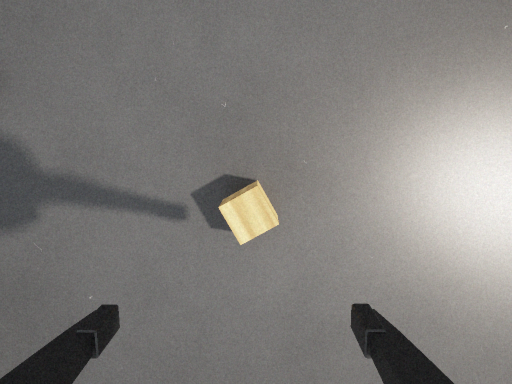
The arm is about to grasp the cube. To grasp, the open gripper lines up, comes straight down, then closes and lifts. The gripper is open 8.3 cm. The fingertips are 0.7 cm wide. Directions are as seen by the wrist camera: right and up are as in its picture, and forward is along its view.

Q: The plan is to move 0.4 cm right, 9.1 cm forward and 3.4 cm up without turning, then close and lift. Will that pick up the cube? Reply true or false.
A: true

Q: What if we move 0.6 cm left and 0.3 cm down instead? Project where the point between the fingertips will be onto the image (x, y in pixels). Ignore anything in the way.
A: (217, 324)
